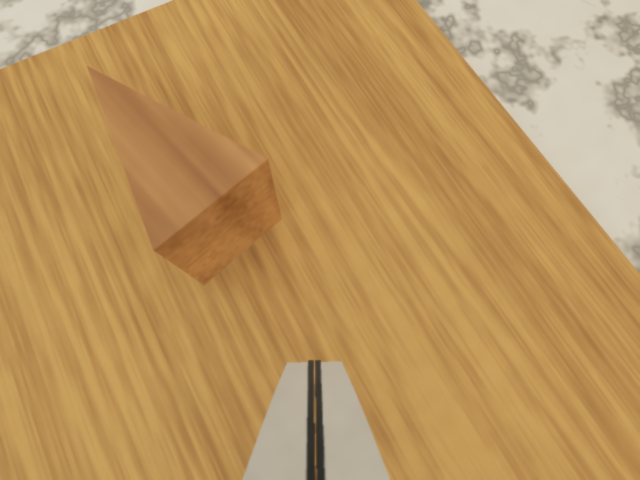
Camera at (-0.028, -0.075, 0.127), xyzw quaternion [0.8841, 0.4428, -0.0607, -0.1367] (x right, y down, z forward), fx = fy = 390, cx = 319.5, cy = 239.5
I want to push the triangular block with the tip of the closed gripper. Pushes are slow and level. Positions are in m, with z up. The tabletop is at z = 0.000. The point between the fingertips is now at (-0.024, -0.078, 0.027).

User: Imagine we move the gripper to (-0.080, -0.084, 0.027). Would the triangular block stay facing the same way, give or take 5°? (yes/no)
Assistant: no

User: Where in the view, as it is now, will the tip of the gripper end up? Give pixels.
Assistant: (172, 223)

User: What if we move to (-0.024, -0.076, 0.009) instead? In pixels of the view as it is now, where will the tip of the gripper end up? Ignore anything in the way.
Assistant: (320, 375)
